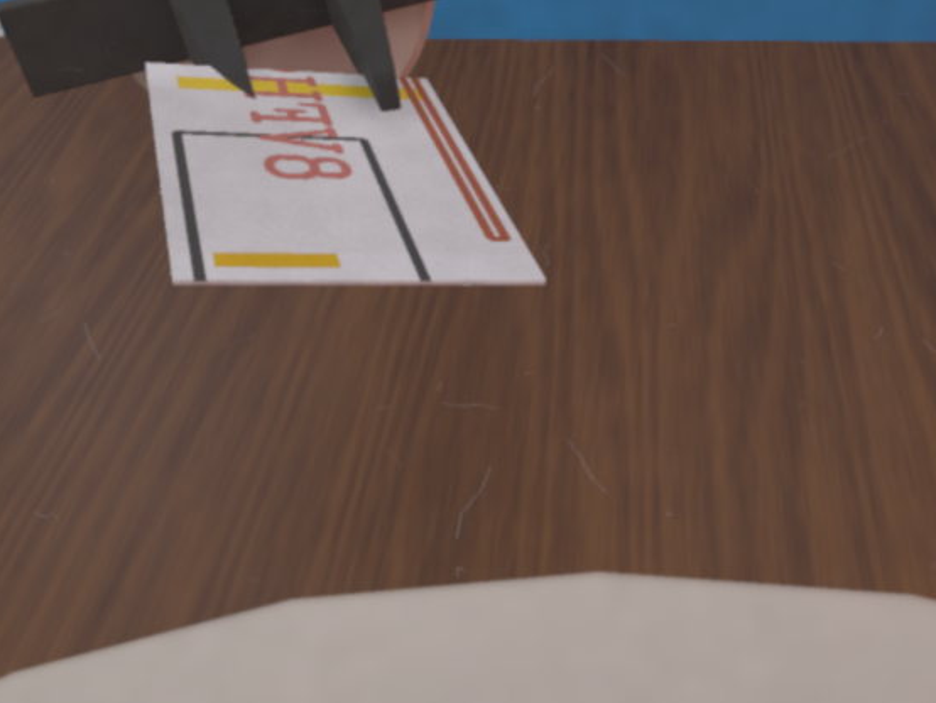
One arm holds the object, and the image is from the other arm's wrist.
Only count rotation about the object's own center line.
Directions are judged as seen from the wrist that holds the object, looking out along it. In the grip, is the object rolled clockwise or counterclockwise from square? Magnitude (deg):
17 deg counterclockwise

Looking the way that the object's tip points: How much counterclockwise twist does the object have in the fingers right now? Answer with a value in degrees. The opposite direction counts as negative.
17
